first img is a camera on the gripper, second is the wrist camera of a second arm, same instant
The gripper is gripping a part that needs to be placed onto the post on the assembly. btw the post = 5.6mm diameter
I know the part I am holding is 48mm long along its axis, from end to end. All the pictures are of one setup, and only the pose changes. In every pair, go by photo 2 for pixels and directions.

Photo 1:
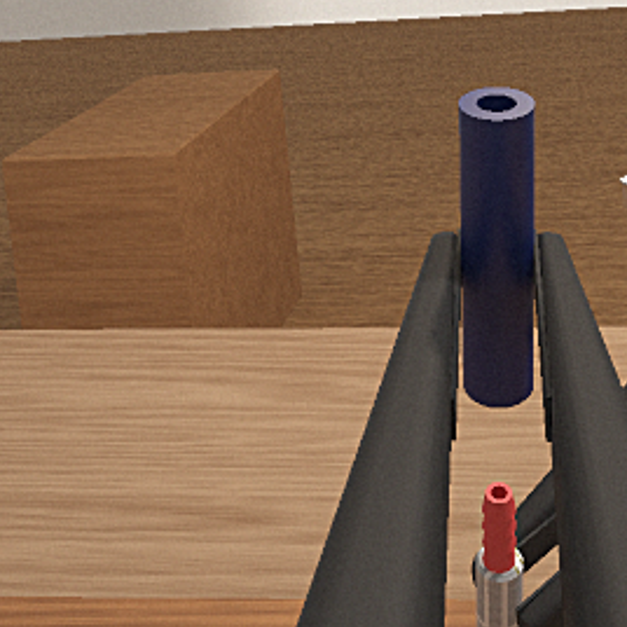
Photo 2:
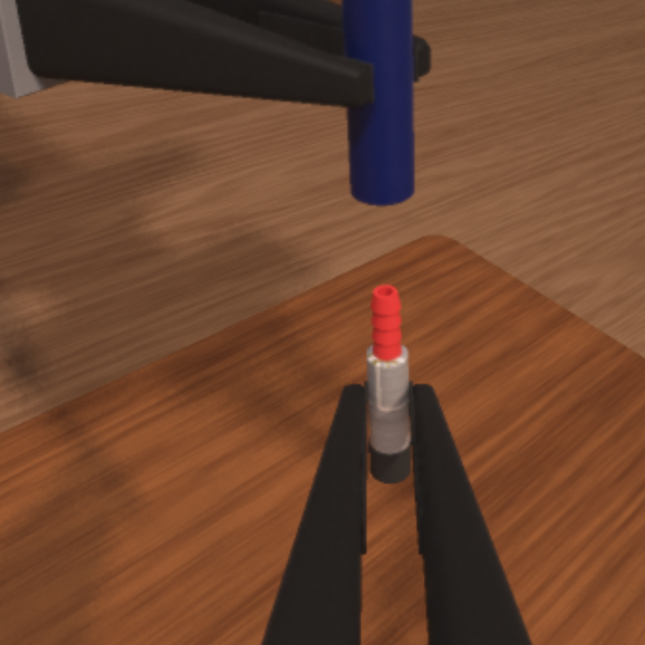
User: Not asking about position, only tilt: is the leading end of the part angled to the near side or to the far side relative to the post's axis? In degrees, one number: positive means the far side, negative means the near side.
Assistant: 0
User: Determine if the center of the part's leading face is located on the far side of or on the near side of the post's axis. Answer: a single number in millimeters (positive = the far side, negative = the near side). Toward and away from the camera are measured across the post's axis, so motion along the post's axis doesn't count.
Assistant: 0.0
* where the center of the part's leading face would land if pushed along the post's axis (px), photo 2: [385, 291]
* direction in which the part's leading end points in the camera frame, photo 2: [0.04, 0.92, 0.38]
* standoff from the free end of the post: 20.3 mm

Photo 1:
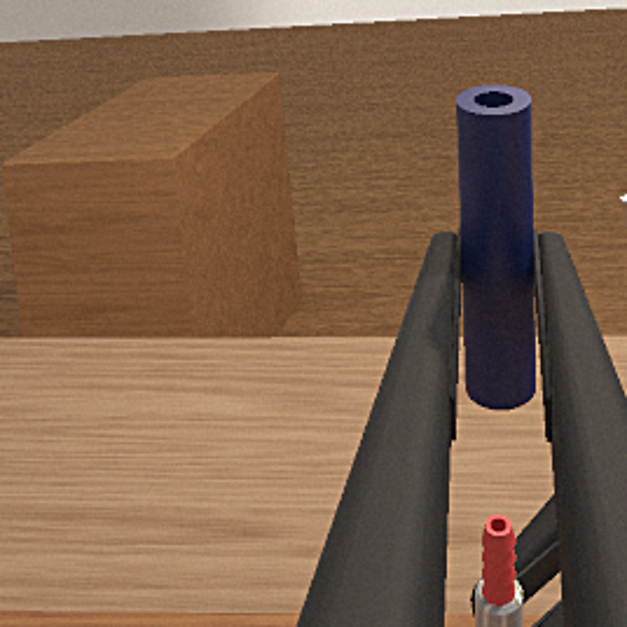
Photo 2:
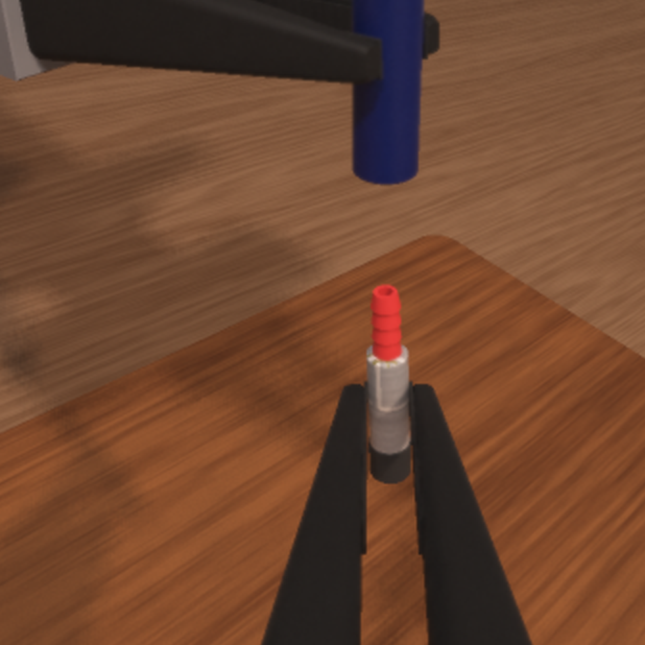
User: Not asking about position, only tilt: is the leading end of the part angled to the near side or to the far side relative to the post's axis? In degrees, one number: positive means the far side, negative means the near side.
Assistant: 1
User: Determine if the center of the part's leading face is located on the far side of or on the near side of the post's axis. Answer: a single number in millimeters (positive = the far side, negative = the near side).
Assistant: -1.1
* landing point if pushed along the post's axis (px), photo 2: [388, 295]
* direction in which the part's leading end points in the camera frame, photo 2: [0.00, 0.92, 0.39]
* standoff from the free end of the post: 24.8 mm

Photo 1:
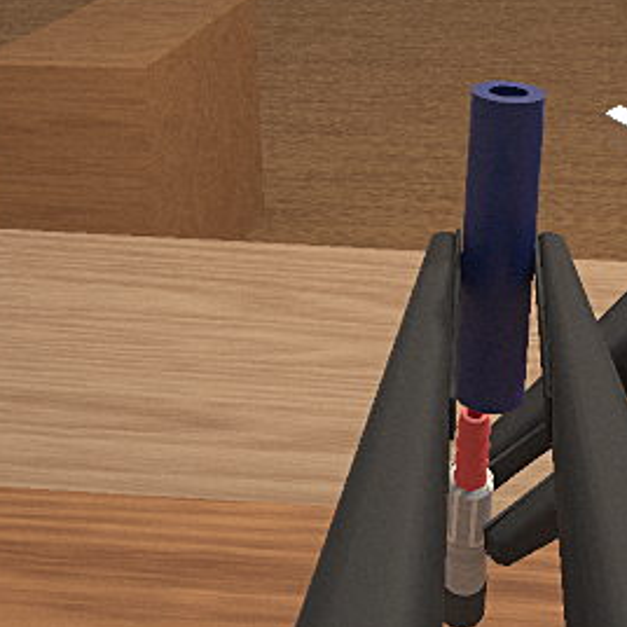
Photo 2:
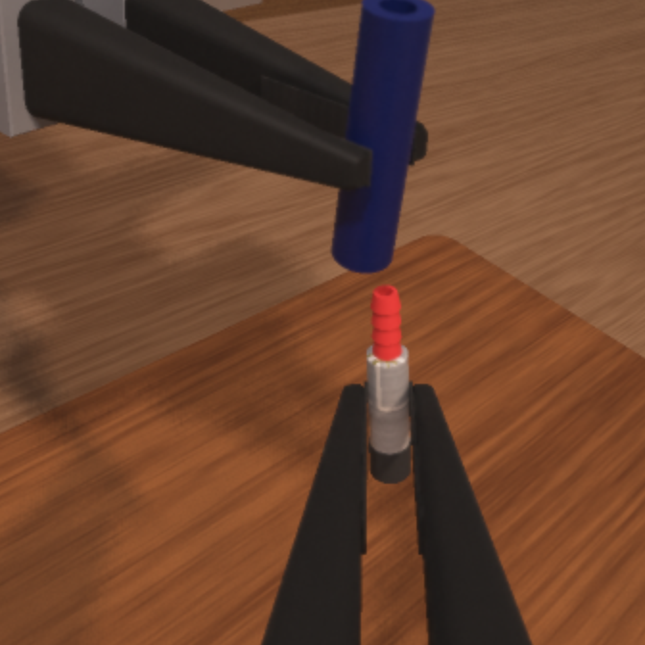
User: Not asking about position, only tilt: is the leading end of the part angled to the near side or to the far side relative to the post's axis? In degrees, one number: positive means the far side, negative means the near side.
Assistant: 8
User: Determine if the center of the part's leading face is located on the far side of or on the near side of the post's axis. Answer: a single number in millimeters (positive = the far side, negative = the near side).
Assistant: 1.2
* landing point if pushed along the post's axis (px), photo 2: [363, 288]
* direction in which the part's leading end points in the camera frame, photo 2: [-0.11, 0.86, 0.50]
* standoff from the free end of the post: 7.2 mm

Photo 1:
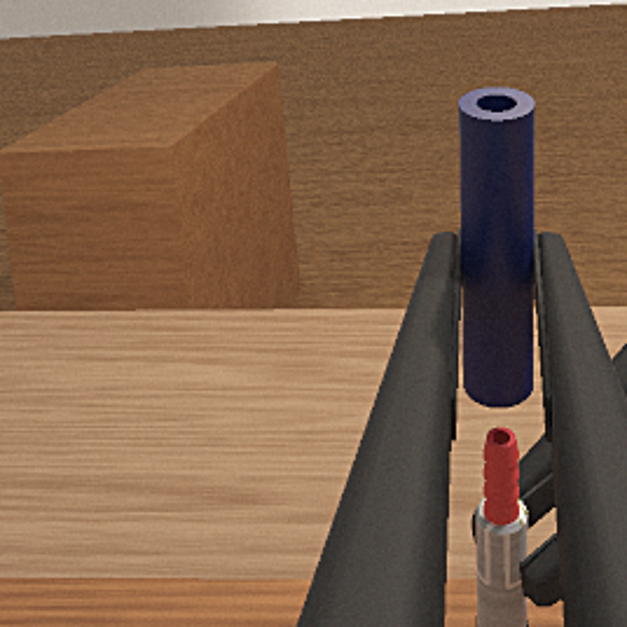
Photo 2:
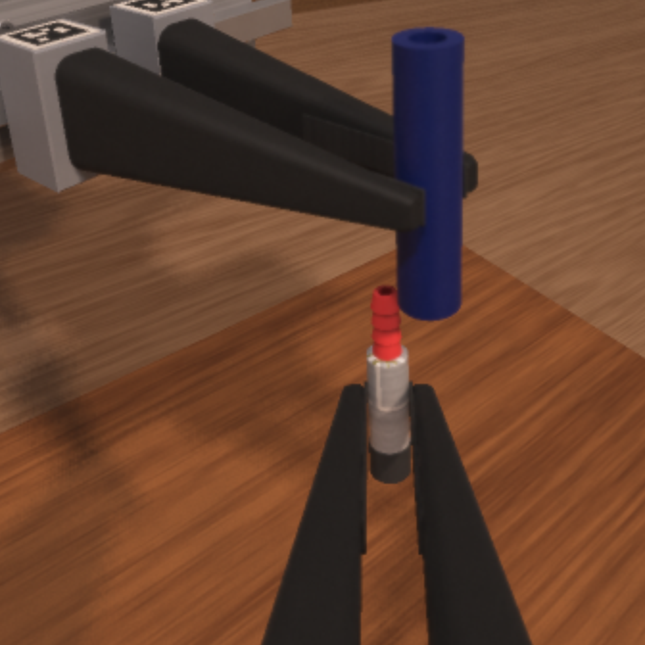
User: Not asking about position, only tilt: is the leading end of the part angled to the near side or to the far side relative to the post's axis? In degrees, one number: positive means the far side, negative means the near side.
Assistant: 0
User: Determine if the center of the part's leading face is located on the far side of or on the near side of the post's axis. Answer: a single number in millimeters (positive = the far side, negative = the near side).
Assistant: -5.7
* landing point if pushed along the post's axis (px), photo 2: [429, 309]
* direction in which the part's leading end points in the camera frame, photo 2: [0.04, 0.92, 0.38]
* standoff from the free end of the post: 1.4 mm

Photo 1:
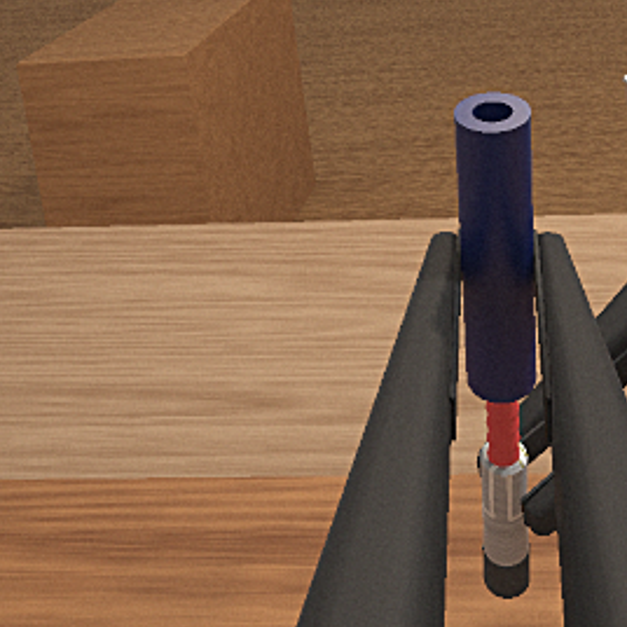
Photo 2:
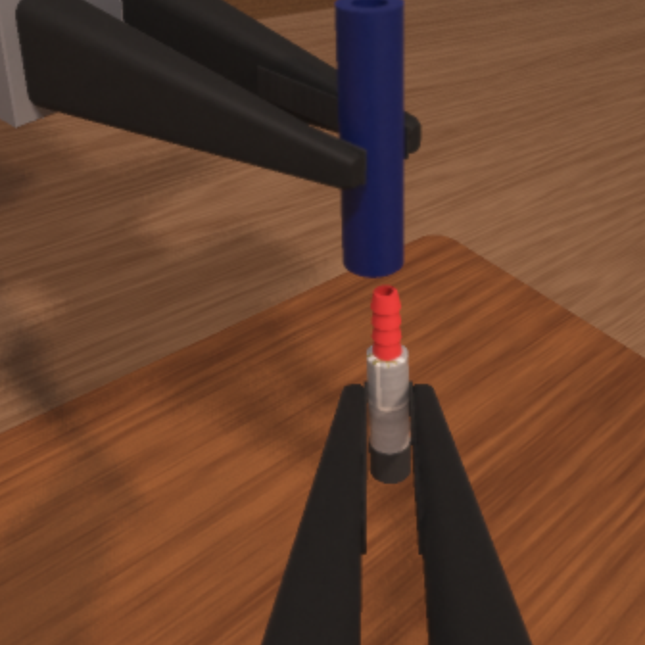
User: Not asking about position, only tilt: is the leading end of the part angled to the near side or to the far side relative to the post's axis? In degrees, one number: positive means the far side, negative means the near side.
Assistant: 0
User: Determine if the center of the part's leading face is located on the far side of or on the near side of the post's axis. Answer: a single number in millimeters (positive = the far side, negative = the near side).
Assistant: 1.7
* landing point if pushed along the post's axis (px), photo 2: [374, 286]
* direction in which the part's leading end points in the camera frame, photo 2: [0.02, 0.92, 0.39]
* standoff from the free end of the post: 5.3 mm
